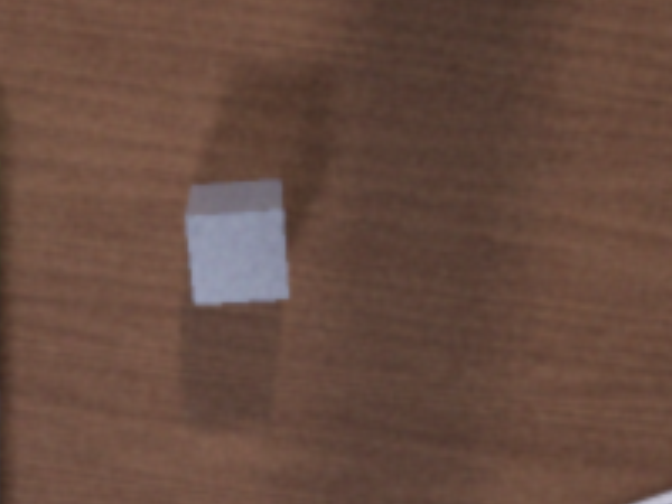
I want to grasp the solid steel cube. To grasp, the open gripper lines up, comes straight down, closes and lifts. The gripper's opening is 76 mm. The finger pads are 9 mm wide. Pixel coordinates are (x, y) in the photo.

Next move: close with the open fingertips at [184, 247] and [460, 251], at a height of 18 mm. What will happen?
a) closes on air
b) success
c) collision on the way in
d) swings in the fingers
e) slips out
b
